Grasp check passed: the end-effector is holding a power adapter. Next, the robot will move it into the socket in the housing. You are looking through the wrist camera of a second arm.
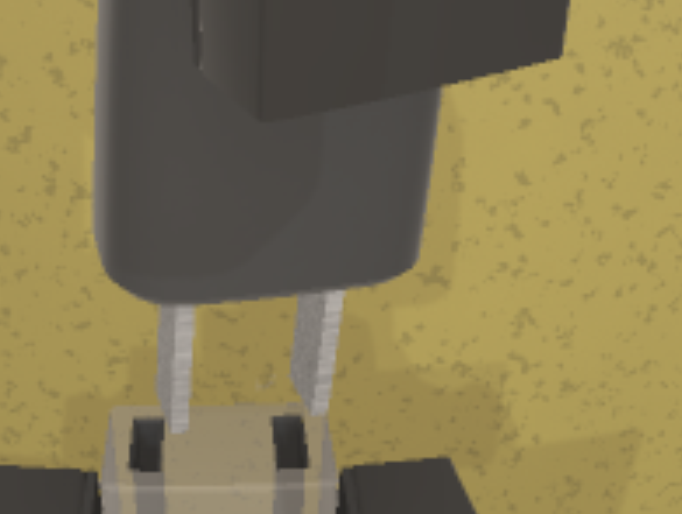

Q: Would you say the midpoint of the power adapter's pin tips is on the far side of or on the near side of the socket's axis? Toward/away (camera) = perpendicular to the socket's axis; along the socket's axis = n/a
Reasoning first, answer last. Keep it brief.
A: Tip at (240, 406), socket at (218, 443)
Gap along the axis ≈ 2.6 mm
Pushed straight in, it lands at (240, 427)
Its miss has a component of 15.6 px to the far side
Scale that way ≈ 6.84 px/mm
Offset = 15.6 / 6.84 = 2.3 mm
Final answer: far side
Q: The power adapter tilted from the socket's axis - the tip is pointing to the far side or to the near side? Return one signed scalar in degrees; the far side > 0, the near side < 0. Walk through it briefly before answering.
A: Tip at (240, 406)
20 mm back along its center line: (256, 218)
If it were straight, that would be at (239, 218)
The difference has a component of 0.4 px to the far side
At about 5.58 px/mm, that's 0.4 / 5.58 = 0.1 mm
Its tail end leans asin(0.1 / 20) = 0° that way
Final answer: 0
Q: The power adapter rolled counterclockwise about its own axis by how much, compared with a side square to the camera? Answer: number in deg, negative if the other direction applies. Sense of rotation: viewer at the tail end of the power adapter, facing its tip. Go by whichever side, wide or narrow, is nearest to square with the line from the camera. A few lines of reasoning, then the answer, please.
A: Across its tip, its midline runs from (162, 415) to (315, 396)
Square to the camera, that would run from (161, 399) to (319, 411)
So it's rolled about 19° counterclockwise
Final answer: 19
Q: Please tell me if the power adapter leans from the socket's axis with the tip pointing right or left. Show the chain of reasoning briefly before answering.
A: Tip at (240, 406)
20 mm back along its center line: (256, 218)
If it were straight, that would be at (239, 218)
The difference has a component of 17.4 px right
At about 12.35 px/mm, that's 17.4 / 12.35 = 1.4 mm
Its tail end leans asin(1.4 / 20) = 4° that way, so its tip points left
Final answer: left
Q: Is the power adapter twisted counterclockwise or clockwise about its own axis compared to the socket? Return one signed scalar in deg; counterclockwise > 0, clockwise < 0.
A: 14
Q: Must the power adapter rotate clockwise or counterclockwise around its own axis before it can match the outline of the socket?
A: clockwise
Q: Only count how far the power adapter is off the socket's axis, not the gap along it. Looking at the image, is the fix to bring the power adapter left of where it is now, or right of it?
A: The fix is to bring it left.
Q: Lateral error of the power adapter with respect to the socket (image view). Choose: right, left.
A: Right
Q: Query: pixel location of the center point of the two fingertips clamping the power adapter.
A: (284, 12)
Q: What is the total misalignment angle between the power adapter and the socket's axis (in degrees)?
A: 4
